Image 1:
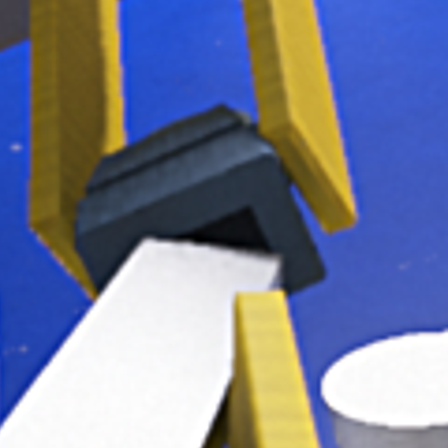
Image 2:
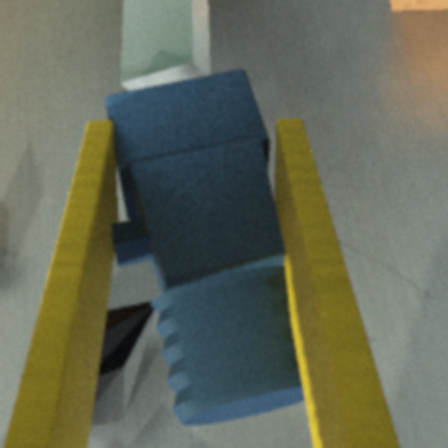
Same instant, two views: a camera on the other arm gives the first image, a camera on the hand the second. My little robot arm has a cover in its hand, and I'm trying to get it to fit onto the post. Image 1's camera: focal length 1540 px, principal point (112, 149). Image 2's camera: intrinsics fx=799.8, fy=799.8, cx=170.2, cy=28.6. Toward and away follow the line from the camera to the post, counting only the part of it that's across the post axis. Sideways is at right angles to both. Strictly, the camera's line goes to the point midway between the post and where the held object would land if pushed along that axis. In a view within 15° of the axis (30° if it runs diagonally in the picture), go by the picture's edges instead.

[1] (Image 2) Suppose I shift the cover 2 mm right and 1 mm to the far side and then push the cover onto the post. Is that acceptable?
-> Not yet. That move goes the wrong way. Tilt the cover's rear end 12° left and 7° to the far side, pivoting on its leading end. Roll it 27° counterclockwise, as seen from its rear end. Shift the cover 2 mm left and 1 mm to the far side. Then push it straight on.
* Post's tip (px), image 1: (211, 278)
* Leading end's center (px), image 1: (201, 259)
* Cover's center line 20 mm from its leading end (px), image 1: (191, 204)
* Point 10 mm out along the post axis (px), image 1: (228, 248)
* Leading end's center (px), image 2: (177, 109)
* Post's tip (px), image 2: (165, 81)
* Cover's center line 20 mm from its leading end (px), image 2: (206, 218)
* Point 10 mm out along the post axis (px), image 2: (165, 135)
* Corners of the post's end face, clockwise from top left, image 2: (120, 83), (193, 61), (210, 80), (139, 100)
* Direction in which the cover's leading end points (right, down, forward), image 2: [-0.21, -0.73, 0.65]
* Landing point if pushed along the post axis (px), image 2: (176, 78)
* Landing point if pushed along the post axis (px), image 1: (190, 277)
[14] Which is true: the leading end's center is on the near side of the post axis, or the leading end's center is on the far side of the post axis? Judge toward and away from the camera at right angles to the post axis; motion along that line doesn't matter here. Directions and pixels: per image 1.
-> Far side
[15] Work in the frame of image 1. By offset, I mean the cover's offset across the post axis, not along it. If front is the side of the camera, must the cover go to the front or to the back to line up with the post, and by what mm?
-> To the front, 1 mm.
